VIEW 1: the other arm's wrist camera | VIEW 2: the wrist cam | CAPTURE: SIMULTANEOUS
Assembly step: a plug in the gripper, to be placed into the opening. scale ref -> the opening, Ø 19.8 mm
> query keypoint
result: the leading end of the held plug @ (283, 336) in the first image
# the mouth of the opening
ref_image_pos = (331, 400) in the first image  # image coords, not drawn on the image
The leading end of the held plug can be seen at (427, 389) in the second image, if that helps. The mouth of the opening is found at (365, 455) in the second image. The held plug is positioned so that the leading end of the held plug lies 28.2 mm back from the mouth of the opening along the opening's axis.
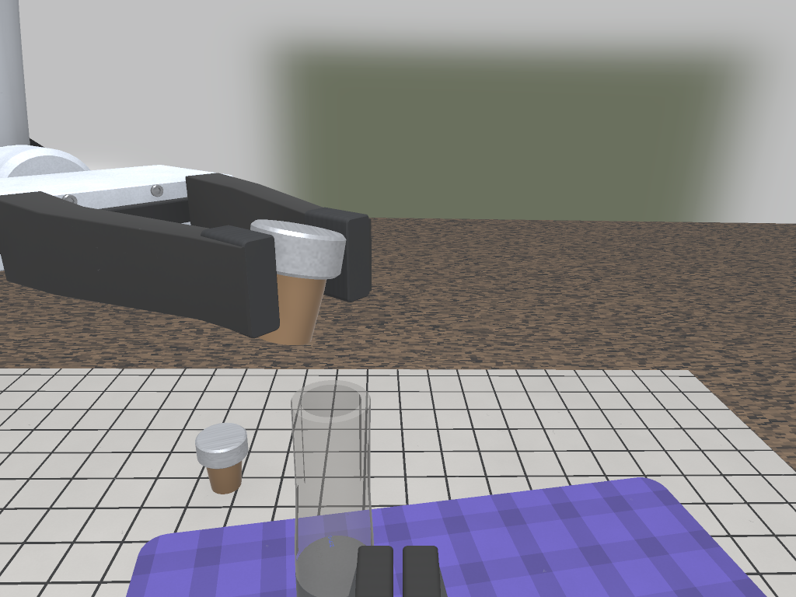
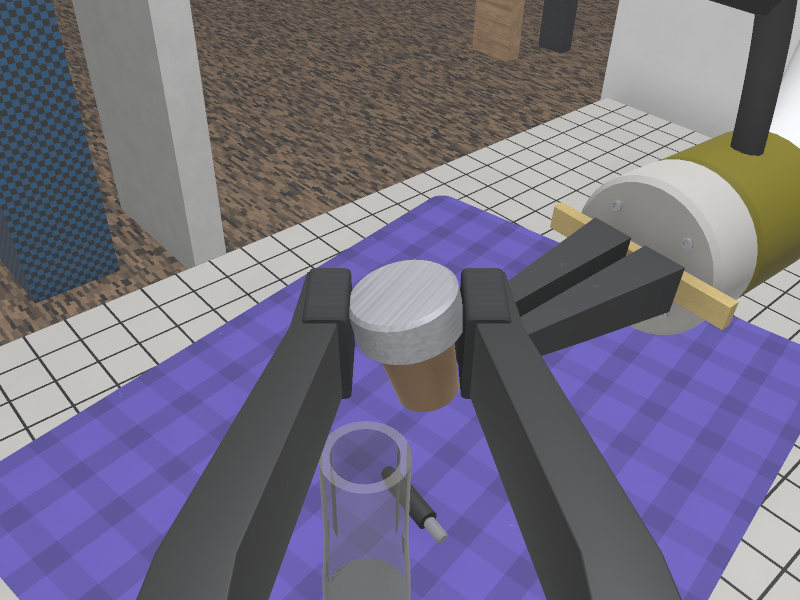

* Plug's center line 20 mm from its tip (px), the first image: (293, 269)
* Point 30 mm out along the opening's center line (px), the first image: (328, 315)
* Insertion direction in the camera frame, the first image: [-0.02, 0.93, 0.37]
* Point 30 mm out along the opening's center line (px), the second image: (364, 377)
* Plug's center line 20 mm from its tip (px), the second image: (411, 329)
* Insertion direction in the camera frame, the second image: [-0.02, 0.79, 0.61]
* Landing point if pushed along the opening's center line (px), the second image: (423, 462)
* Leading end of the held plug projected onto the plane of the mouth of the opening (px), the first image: (288, 419)

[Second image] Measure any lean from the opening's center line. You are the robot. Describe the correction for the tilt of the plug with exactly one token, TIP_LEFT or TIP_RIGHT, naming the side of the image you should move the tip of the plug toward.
TIP_LEFT

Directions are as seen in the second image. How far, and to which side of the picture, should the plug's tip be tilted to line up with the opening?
14° to the left

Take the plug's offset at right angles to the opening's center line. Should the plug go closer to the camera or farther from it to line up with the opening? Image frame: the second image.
Farther

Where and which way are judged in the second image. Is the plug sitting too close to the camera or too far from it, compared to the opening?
Too close
